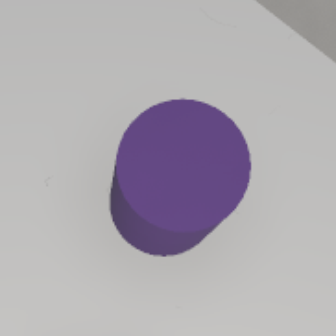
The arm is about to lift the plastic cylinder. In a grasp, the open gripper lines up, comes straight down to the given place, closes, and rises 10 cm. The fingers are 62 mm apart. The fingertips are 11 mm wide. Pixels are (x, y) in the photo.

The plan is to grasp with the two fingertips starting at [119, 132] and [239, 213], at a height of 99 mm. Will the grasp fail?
No.
